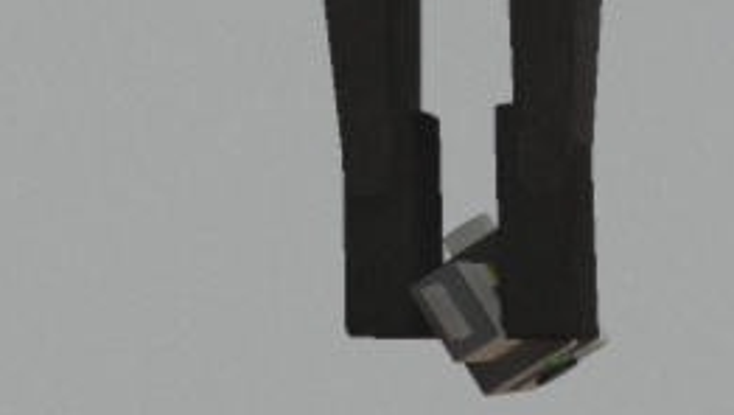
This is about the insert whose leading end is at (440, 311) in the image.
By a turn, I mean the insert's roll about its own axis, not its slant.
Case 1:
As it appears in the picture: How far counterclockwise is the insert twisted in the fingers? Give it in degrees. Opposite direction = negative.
32
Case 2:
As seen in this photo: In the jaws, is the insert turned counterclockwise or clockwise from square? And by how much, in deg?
Counterclockwise, 32°
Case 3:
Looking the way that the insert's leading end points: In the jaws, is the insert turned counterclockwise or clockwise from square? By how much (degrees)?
Clockwise, 32°
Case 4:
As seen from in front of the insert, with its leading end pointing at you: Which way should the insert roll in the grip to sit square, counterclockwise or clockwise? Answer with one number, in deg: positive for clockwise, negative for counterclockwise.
32
